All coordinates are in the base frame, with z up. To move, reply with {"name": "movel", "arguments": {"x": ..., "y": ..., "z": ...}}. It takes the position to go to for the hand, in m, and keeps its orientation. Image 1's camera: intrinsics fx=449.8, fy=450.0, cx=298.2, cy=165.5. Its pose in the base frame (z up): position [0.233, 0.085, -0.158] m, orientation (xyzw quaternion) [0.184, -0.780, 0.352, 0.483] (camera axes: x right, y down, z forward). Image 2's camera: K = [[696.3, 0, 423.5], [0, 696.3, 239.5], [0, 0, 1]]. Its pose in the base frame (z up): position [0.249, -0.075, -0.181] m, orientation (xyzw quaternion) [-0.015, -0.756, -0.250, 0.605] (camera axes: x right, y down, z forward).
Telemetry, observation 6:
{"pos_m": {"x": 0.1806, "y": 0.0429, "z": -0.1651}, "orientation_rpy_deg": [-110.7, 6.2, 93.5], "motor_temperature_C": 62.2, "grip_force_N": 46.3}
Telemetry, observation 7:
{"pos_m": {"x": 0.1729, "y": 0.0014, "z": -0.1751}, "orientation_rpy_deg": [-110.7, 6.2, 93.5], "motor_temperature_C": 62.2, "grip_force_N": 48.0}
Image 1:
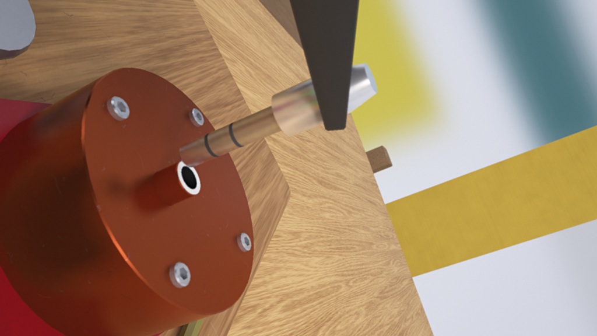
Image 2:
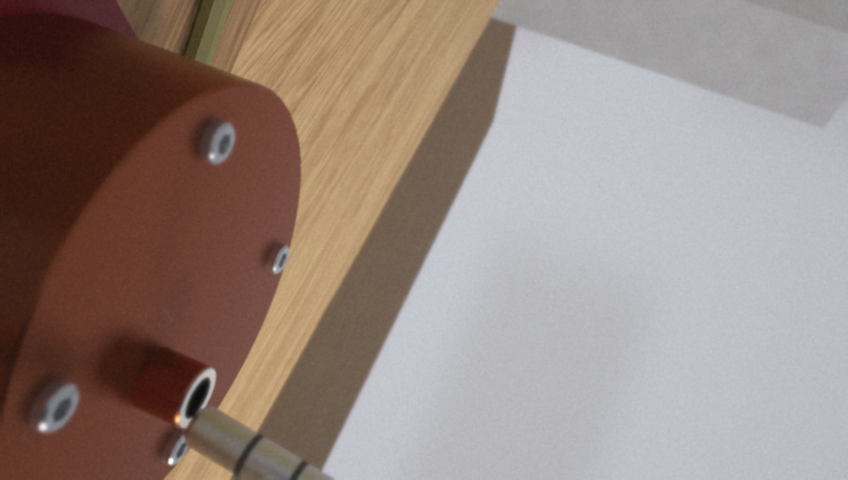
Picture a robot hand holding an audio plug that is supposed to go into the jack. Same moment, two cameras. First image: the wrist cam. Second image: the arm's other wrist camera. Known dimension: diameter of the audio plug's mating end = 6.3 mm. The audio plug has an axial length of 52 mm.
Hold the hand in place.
{"name": "movel", "arguments": {"x": 0.1729, "y": 0.0014, "z": -0.1751}}
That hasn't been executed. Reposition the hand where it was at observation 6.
{"name": "movel", "arguments": {"x": 0.1806, "y": 0.0429, "z": -0.1651}}
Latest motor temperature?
62.2 C
